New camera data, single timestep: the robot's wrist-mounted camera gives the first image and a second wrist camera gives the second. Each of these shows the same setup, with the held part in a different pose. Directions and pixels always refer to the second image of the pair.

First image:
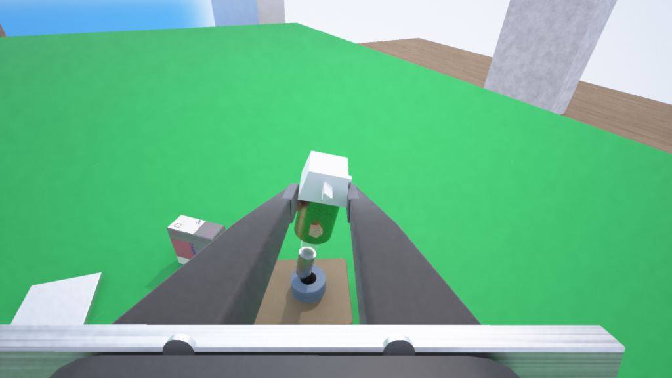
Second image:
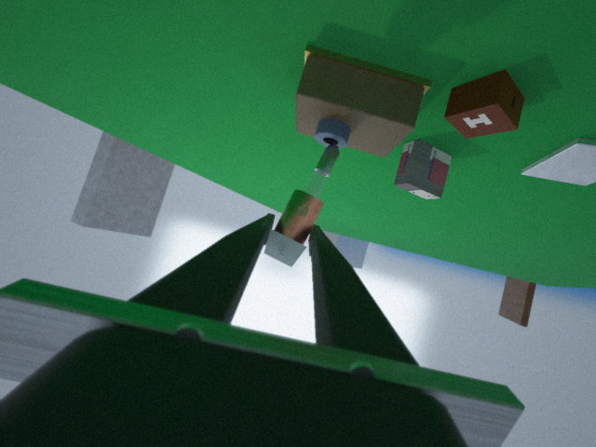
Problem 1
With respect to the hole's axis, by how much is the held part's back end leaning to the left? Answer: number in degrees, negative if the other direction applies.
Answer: +11
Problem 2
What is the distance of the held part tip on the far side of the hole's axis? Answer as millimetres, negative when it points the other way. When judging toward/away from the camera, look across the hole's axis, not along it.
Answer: +1.0
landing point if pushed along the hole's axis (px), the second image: (335, 143)

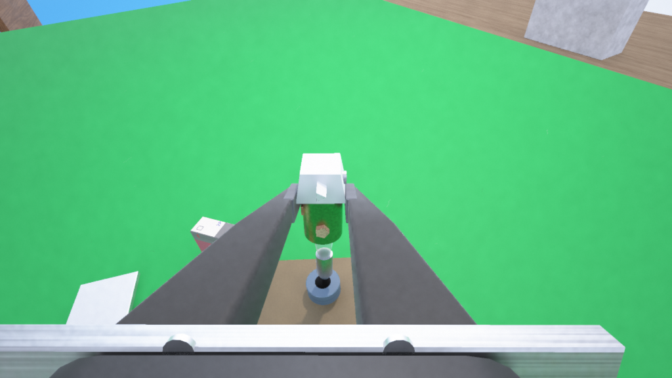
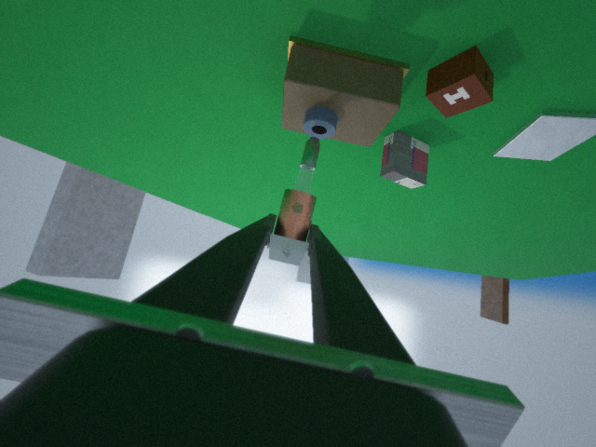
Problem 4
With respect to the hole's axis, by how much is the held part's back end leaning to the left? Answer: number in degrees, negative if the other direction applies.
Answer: +4
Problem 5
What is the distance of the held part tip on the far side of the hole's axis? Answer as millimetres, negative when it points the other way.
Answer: -0.2
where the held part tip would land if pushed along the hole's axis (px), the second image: (316, 129)
